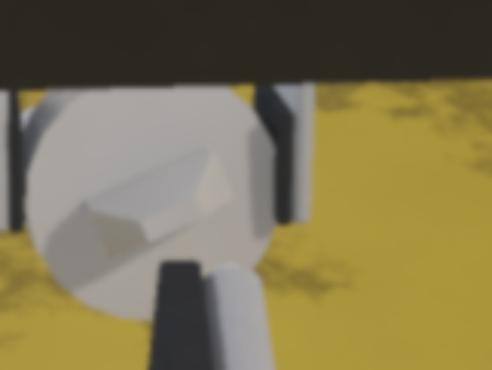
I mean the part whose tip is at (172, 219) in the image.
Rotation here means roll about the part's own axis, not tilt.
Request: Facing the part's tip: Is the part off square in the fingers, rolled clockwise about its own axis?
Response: no
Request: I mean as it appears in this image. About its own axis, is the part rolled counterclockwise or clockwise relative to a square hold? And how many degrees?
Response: counterclockwise, 22 deg
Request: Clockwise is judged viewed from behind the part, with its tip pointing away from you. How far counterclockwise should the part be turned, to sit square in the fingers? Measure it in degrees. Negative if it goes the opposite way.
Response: 22
